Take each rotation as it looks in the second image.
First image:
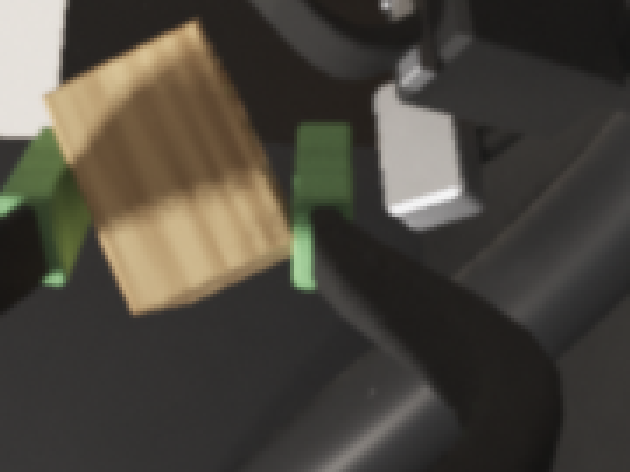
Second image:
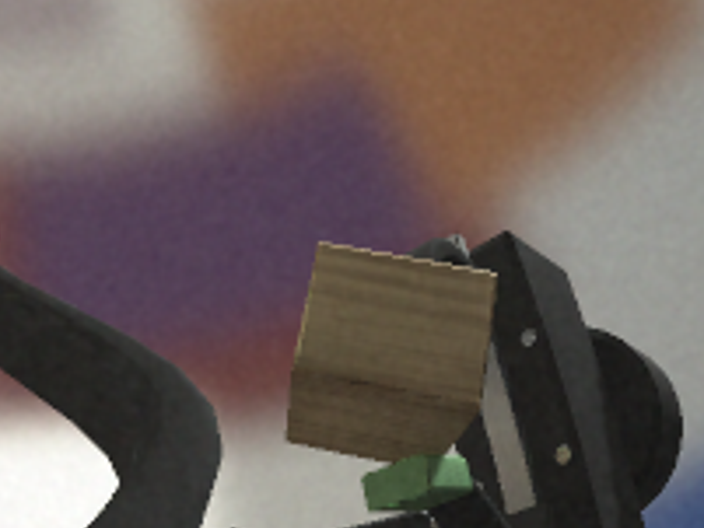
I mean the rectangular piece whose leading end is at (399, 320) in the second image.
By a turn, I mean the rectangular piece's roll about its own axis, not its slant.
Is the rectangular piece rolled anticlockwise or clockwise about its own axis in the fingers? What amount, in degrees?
25.4 deg clockwise
